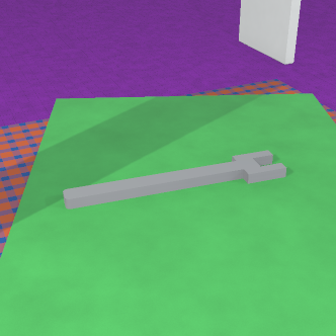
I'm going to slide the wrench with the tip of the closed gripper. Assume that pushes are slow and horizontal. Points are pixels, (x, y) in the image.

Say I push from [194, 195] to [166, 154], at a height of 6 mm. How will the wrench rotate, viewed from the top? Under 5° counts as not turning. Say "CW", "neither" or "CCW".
CW
